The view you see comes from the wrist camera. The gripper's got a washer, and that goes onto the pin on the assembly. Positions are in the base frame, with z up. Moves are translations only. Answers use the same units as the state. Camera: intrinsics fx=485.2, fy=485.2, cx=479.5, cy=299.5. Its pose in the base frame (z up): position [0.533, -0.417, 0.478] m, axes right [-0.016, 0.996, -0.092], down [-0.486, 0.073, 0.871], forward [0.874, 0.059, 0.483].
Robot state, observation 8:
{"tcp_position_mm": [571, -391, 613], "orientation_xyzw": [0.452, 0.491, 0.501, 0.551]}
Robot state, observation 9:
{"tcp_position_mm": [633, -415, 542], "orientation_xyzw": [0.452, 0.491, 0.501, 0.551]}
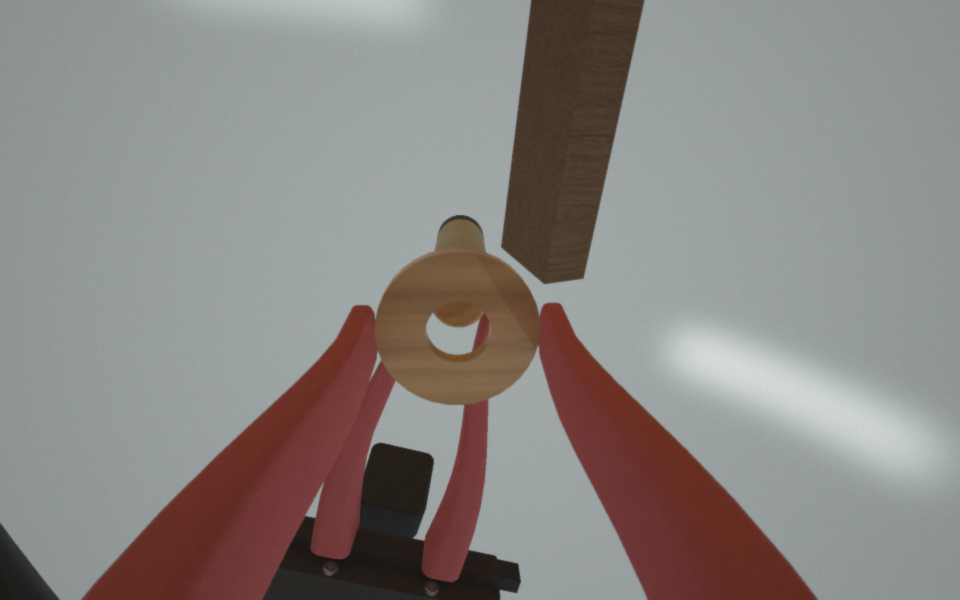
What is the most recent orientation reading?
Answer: [0.452, 0.491, 0.501, 0.551]
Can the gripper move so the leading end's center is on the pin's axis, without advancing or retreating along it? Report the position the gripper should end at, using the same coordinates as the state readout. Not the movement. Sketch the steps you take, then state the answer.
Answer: Now at [633, -415, 542]
Move by [0, 0, -2]
x: 633 + 0 = 633
y: -415 + 0 = -415
z: 542 - 2 = 540
=> [633, -415, 540]
